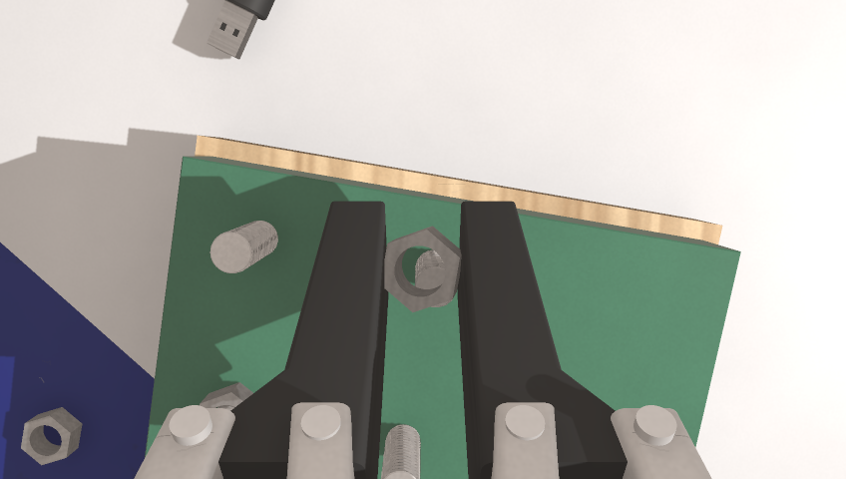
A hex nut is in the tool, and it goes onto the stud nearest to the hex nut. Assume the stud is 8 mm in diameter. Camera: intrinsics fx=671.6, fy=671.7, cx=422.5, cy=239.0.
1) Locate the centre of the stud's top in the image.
(435, 287)

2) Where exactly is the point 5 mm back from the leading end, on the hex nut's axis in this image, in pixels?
(421, 269)

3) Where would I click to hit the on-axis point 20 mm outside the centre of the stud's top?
(438, 312)

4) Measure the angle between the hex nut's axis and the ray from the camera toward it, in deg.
13°

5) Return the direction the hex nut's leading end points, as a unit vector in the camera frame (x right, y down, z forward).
[0.16, -0.12, 0.98]

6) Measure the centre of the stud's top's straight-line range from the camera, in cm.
12.5 cm

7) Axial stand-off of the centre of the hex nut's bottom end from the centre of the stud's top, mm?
Can't tell exactly when looking along the axis: roughly 0 to 8 mm. A look from the side would settle it.

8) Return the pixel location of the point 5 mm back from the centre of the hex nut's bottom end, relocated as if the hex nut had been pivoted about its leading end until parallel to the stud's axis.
(426, 269)

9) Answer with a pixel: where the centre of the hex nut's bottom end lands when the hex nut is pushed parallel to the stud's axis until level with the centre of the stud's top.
(425, 264)

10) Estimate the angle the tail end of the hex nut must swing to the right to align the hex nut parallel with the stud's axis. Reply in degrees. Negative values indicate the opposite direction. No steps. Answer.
+9

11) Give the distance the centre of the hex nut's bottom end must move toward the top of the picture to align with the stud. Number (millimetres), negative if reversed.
-4.3

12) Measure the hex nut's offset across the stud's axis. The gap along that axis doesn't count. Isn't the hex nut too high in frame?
Yes

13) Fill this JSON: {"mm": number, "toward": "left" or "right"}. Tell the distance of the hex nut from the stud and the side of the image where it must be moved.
{"mm": 1.8, "toward": "right"}

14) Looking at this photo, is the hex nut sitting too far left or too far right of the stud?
It's sitting too far left.
